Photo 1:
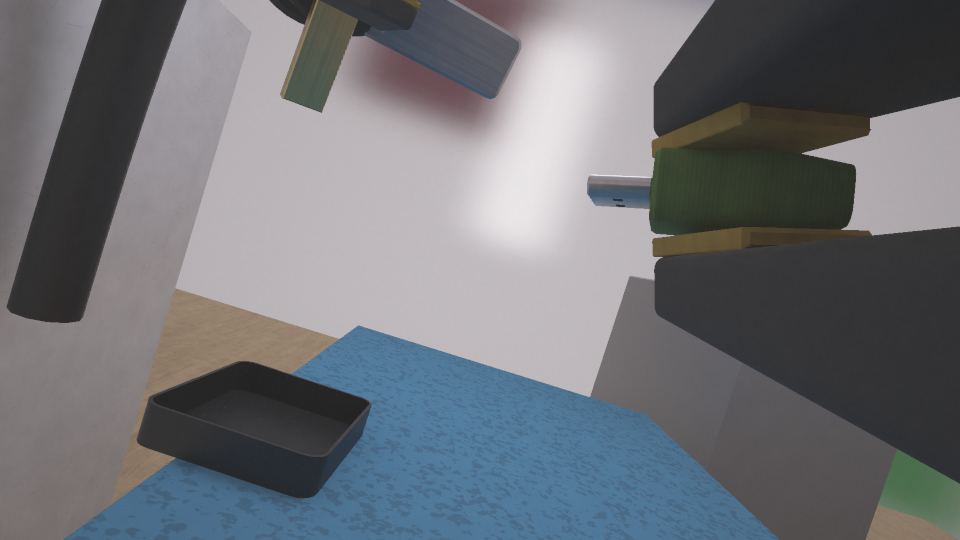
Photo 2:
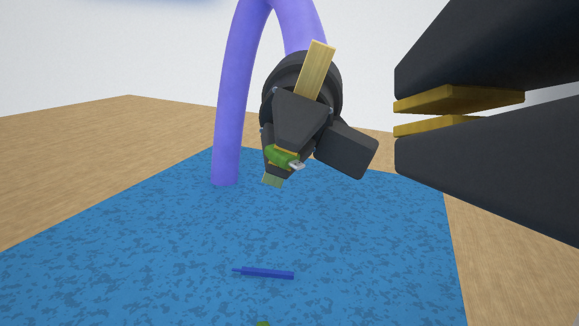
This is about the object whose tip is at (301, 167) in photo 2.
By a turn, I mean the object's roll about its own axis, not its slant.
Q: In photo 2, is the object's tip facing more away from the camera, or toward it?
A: Toward
